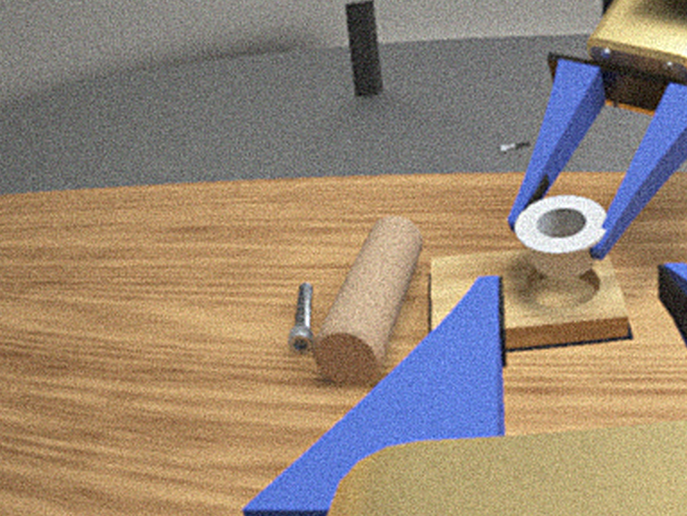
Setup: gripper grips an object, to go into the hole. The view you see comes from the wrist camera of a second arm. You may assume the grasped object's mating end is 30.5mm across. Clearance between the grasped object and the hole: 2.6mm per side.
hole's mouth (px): (562, 282)
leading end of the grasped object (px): (565, 256)
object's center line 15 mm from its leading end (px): (562, 230)
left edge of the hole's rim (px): (524, 282)
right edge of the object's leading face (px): (597, 254)
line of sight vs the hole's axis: 50°
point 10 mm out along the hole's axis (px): (562, 266)
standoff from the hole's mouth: 15 mm
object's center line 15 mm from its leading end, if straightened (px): (565, 229)
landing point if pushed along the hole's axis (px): (564, 281)
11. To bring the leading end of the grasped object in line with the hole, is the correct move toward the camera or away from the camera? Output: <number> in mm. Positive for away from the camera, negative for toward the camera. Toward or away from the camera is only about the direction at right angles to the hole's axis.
-1
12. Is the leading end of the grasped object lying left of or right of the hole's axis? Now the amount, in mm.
right, 1 mm
